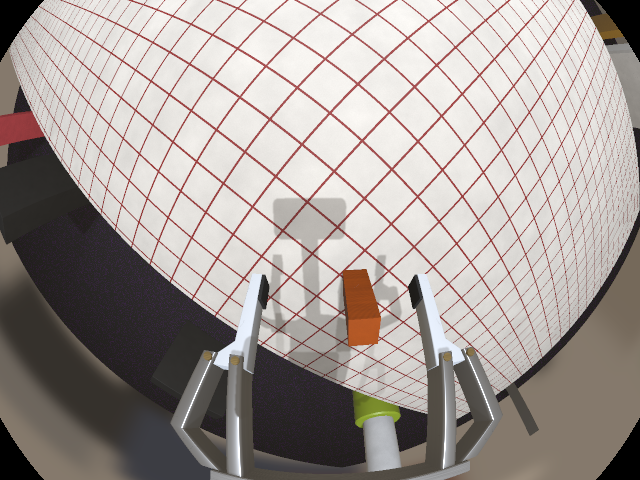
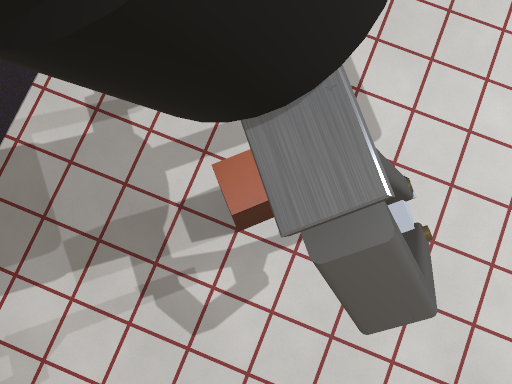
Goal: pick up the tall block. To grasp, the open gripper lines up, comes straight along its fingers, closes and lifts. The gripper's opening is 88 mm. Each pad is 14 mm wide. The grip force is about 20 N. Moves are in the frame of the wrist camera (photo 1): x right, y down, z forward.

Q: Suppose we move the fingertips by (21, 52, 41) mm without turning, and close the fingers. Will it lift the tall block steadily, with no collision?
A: Yes

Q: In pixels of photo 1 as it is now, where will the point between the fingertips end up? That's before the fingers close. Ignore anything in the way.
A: (360, 334)

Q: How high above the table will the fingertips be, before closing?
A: 62 mm
